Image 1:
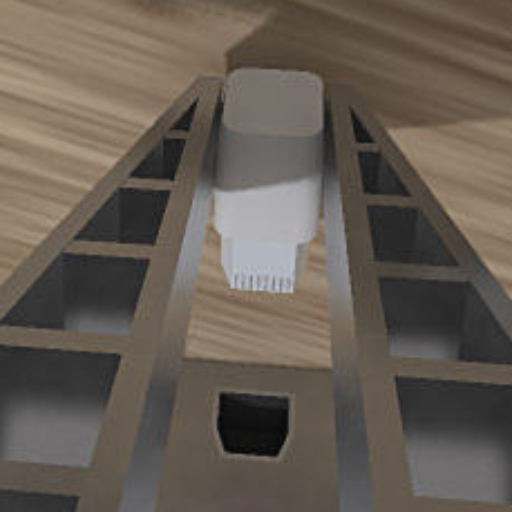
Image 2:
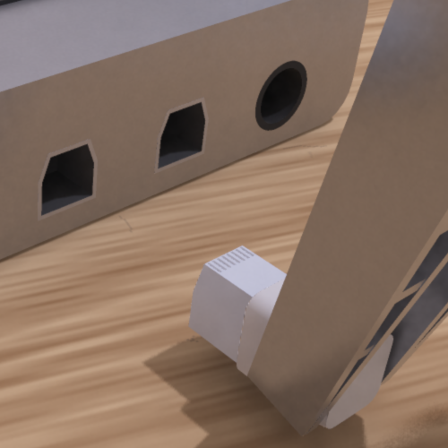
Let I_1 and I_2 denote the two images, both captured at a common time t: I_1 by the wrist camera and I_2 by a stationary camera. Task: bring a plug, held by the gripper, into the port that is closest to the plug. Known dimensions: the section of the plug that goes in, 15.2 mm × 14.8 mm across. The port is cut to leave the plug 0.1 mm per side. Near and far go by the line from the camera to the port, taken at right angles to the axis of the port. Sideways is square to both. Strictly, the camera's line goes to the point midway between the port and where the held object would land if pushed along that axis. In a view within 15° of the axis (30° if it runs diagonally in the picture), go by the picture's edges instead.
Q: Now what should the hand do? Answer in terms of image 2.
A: It's lined up and straight, so guide it straight in.
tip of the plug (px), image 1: (263,261)
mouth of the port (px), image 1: (252,424)
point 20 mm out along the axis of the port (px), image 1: (256,364)
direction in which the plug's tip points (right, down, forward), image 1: [-0.01, 0.79, 0.62]
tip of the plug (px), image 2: (218,283)
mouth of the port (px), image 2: (68,178)
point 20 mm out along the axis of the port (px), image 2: (123,217)
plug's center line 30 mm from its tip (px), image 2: (334,364)
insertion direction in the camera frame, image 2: [-0.62, -0.48, 0.62]
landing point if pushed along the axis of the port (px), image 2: (68,178)
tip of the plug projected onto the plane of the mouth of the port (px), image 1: (253,423)
